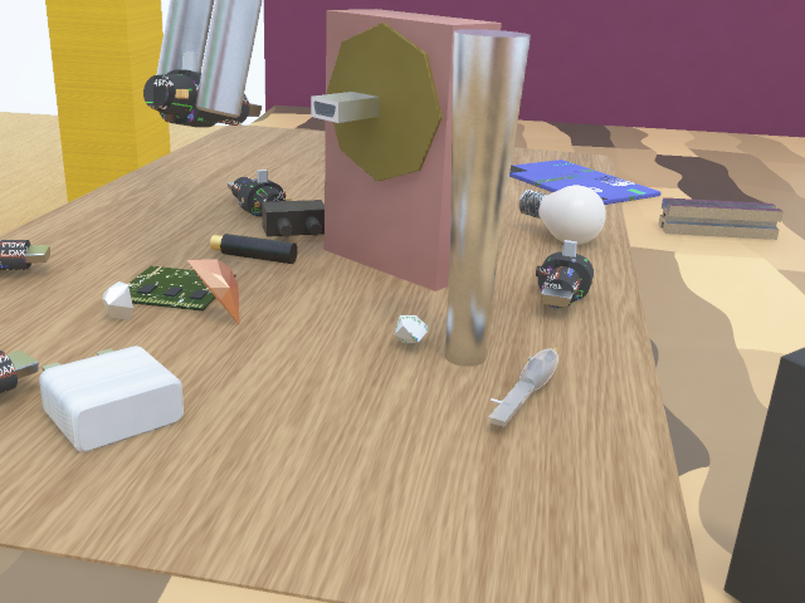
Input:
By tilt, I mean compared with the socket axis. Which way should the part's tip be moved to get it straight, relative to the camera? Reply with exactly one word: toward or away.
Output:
toward
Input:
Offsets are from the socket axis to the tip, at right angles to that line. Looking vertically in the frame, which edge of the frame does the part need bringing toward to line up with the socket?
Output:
The bottom edge
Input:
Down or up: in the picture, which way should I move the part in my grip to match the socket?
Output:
down
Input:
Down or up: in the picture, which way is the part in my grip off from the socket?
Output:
up
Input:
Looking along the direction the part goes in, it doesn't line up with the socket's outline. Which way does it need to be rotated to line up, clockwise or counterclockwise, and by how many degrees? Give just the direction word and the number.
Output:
clockwise 8
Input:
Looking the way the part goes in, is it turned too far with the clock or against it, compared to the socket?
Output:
Against it
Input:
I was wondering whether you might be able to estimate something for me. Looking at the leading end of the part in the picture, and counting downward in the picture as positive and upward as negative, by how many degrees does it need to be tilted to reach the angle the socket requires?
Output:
-13°
